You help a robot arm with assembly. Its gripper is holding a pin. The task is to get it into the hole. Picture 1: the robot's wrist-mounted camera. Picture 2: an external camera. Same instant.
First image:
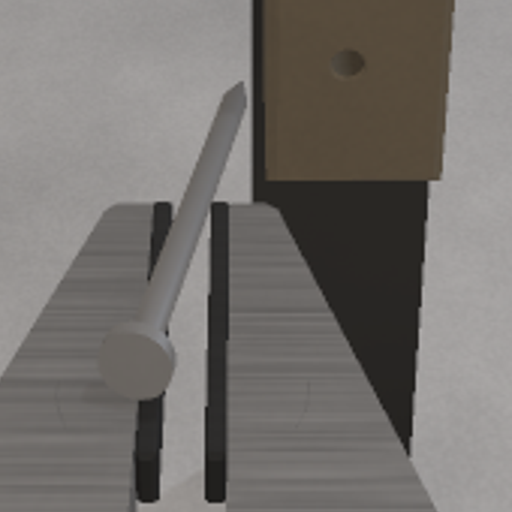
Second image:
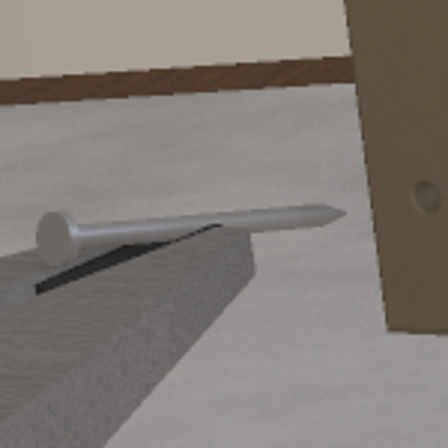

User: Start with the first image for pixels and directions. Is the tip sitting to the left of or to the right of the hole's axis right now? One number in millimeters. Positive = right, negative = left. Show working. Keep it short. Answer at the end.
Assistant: Tip at [241, 82], hole at [348, 65]
Gap along the axis ≈ 0.2 mm
Pushed straight in, it lands at [241, 81]
Its miss has a component of 107.0 px left
Scale that way ≈ 12.19 px/mm
Offset = 107.0 / 12.19 = 8.8 mm
Final answer: -8.8

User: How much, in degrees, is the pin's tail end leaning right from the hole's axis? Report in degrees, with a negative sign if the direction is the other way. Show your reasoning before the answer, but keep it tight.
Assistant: Tip at [241, 82]
30 mm back along its center line: [152, 319]
If it were straight, that would be at [242, 397]
The difference has a component of 83.3 px left
At about 16.14 px/mm, that's 83.3 / 16.14 = 5.2 mm
Its tail end leans asin(5.2 / 30) = 10° that way, so its tip points right
Final answer: -10

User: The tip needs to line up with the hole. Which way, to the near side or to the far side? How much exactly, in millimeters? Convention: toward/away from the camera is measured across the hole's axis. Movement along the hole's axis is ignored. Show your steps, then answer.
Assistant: The first image: tip at [241, 82], hole at [348, 65]
The second image: tip at [345, 213], hole at [425, 198]
Let g be the gap along the axis, d the offset away from the first image's camera, and s the offset to the right in the first image
s ≈ -8.8 mm
In the first image it looks 0.5 mm out along the axis: 0.63 g + 0.78 d + 0.05 s = 0.5
In the second image it looks -1.8 mm across the axis (down is positive): 0.95 d + 0.32 s = -1.8
Solving: g = 0.2 mm, d = 1.1 mm
Final answer: 1.1 mm to the near side

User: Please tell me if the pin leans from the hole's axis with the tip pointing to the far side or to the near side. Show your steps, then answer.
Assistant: Tip at [241, 82]
30 mm back along its center line: [152, 319]
If it were straight, that would be at [242, 397]
The difference has a component of 68.1 px to the near side
At about 11.58 px/mm, that's 68.1 / 11.58 = 5.9 mm
Its tail end leans asin(5.9 / 30) = 11° that way, so its tip points to the far side
Final answer: Far side
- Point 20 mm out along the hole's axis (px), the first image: [368, 253]
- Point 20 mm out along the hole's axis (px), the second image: [297, 258]
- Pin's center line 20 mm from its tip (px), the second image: [181, 227]
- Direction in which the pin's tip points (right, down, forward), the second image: [0.70, -0.10, 0.71]
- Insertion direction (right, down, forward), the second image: [0.54, -0.30, 0.78]
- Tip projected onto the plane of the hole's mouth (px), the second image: [346, 212]

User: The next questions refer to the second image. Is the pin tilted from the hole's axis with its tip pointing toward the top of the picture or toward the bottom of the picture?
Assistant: Down

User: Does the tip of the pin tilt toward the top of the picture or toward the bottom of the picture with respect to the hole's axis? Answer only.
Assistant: Down
